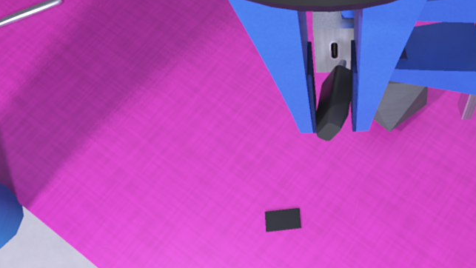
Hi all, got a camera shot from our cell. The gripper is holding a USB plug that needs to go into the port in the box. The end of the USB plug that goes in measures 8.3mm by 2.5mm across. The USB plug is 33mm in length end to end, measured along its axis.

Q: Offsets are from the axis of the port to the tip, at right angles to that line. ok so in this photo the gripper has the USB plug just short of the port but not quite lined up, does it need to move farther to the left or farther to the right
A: farther to the left
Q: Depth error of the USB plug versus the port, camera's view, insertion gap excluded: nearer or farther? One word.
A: nearer
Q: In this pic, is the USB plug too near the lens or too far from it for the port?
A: Too near
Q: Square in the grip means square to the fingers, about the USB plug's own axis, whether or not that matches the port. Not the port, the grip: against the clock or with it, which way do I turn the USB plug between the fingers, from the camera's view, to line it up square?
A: against
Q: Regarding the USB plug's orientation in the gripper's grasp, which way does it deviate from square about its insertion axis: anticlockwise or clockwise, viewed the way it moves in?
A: Clockwise
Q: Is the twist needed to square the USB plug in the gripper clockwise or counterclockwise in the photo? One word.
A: counterclockwise
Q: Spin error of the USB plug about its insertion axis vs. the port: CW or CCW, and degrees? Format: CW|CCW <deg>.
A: CW 30
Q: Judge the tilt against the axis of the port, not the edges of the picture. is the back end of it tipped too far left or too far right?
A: left
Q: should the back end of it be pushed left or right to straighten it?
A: right
